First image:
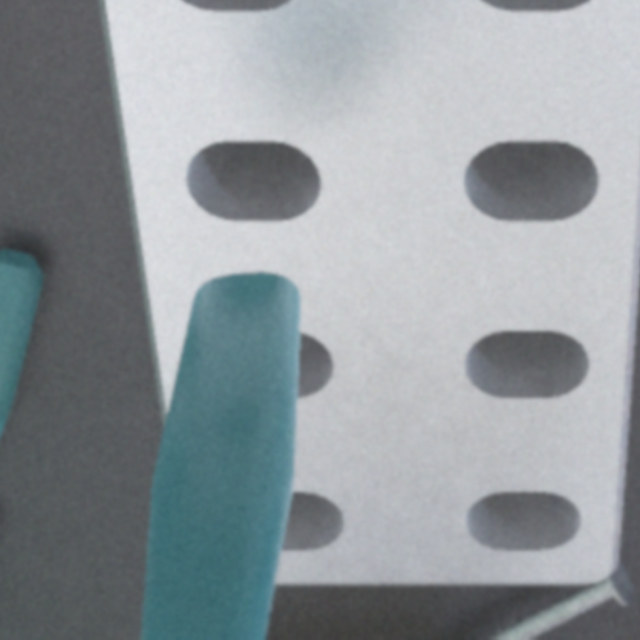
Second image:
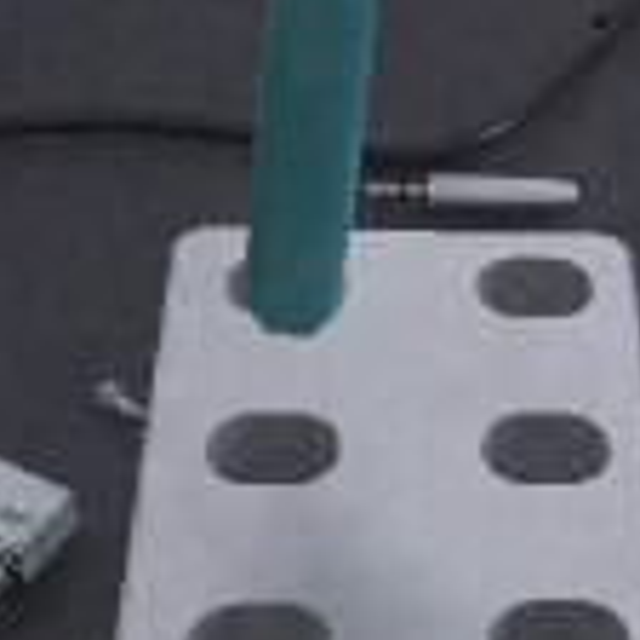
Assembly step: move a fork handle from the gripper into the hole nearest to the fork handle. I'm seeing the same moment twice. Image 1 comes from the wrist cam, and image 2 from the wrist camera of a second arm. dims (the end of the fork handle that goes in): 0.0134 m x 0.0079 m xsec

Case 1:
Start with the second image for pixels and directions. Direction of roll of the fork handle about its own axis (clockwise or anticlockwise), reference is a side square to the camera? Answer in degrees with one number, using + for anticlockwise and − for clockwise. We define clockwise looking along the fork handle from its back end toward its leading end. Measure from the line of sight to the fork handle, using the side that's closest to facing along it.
0

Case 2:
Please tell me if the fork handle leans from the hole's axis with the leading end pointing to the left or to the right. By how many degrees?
left, 8°

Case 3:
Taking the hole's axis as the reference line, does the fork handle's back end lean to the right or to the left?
right

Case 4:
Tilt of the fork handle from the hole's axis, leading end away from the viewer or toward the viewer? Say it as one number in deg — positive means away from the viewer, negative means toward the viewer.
-13

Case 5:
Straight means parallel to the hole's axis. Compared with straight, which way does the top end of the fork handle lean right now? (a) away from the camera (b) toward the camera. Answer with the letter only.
a

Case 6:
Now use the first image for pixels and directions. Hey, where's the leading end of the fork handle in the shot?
(249, 289)

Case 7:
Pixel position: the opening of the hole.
(253, 181)

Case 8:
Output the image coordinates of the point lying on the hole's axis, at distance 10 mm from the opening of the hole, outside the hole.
(242, 223)

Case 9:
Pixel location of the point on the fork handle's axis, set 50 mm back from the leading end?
(216, 540)

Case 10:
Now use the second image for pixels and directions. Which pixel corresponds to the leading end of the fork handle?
(289, 326)

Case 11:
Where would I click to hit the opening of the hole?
(273, 447)

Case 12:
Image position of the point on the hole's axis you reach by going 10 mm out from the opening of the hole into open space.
(270, 401)

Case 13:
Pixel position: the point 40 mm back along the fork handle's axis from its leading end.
(317, 56)

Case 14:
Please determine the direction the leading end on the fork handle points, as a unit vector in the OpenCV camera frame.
[-0.18, 0.83, 0.52]

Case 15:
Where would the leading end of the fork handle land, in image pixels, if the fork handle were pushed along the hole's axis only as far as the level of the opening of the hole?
(296, 445)

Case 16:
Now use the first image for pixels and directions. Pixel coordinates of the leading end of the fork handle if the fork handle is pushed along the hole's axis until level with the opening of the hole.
(276, 179)

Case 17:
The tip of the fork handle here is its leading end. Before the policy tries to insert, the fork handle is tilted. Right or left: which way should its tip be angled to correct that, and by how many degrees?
Right, 3 degrees

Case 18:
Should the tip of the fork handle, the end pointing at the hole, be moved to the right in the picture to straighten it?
Yes
